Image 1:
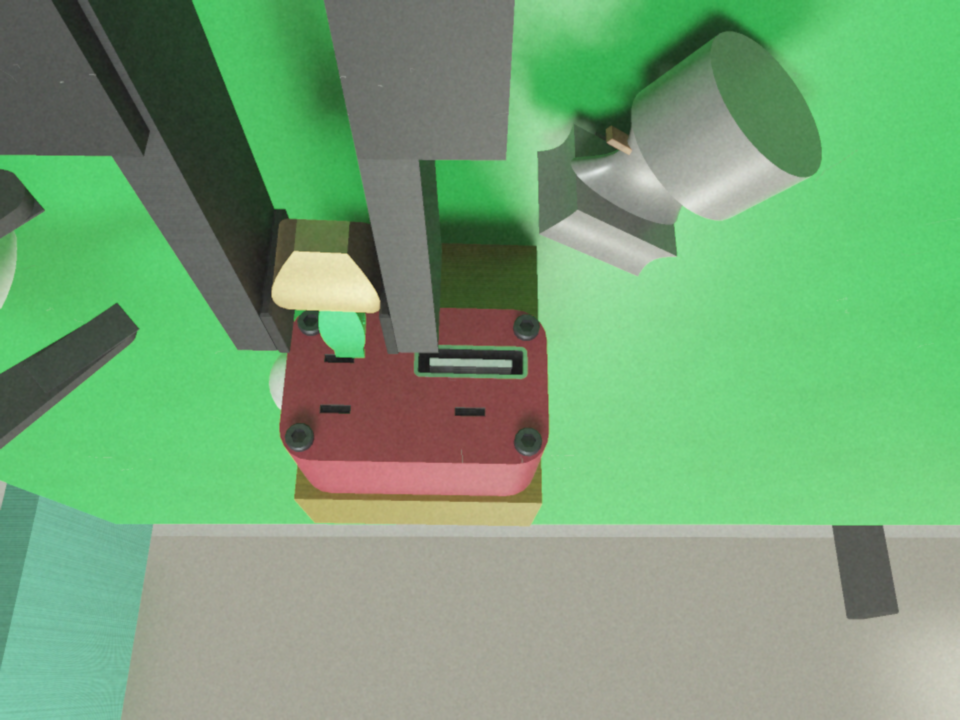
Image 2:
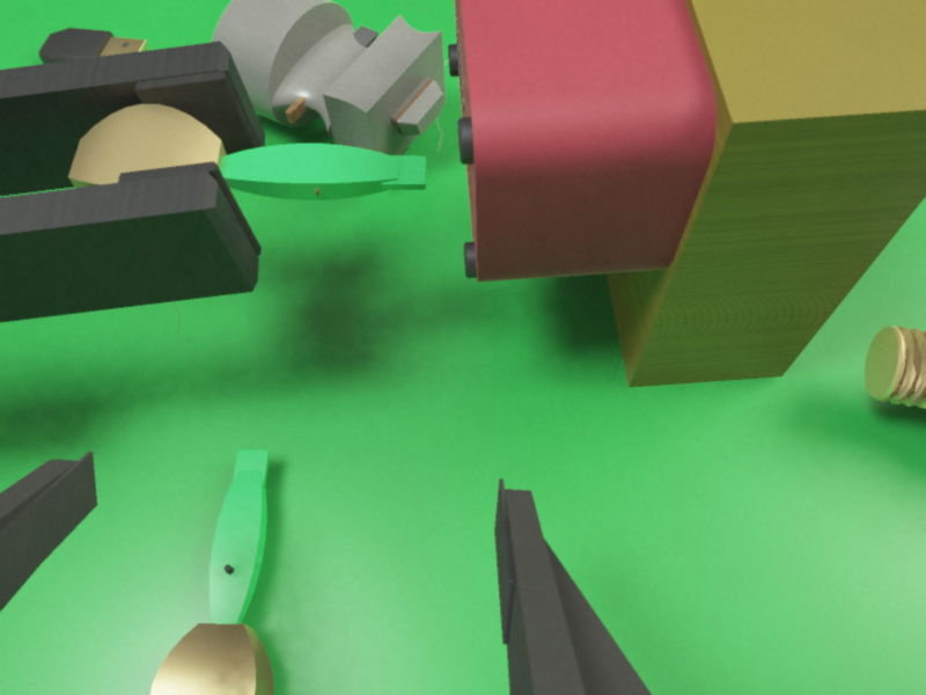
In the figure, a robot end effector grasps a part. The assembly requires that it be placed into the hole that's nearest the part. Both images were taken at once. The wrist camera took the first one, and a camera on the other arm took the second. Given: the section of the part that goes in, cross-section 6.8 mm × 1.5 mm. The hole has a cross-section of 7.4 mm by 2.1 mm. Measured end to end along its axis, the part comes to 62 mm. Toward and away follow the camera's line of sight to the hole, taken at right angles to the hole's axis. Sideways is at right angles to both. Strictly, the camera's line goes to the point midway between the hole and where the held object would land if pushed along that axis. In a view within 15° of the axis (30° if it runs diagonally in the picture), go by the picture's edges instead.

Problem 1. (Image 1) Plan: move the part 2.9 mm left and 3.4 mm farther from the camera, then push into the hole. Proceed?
Not yet. Tilt the part's back end 4 degrees farther from the camera, pivoting on its tip. Then make that move, and guide it straight in.

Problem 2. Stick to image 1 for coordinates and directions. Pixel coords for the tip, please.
[350, 354]

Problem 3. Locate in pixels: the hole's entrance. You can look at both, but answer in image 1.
[339, 358]

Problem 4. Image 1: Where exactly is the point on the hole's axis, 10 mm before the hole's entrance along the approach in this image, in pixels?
[334, 343]

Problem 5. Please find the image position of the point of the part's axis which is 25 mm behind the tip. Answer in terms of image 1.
[341, 316]

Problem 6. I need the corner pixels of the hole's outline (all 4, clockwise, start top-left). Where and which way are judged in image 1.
[325, 354], [354, 355], [353, 362], [324, 362]

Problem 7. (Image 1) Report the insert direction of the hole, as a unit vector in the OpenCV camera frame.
[-0.04, 0.38, 0.93]

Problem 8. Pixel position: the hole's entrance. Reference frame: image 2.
[471, 194]

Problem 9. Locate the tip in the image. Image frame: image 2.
[425, 172]

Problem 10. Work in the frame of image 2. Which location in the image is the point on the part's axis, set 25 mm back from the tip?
[287, 171]

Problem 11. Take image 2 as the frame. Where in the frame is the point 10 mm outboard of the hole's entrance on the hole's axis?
[417, 197]

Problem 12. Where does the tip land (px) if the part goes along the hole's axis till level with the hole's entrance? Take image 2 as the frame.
[469, 169]

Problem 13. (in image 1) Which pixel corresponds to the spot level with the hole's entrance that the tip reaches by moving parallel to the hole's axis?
[354, 366]

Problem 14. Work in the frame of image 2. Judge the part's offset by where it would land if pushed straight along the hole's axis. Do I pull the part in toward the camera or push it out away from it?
Pull it in toward the camera, 1.0 mm.
